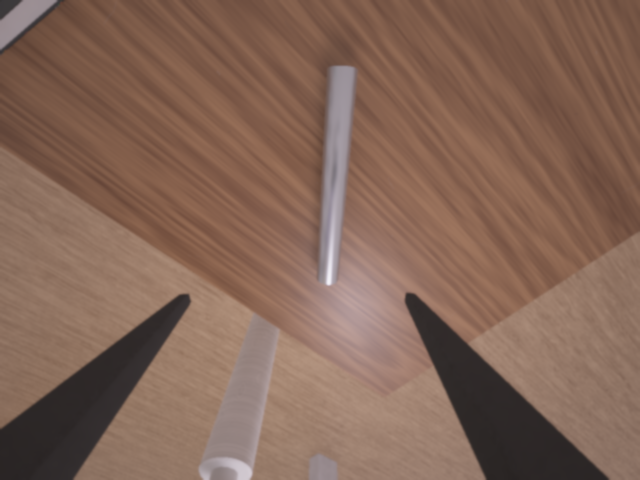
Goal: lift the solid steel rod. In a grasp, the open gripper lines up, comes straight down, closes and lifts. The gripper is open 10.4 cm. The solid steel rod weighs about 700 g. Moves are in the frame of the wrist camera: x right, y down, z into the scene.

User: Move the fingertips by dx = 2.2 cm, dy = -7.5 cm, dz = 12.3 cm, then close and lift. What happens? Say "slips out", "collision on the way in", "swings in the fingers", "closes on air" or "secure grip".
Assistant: secure grip
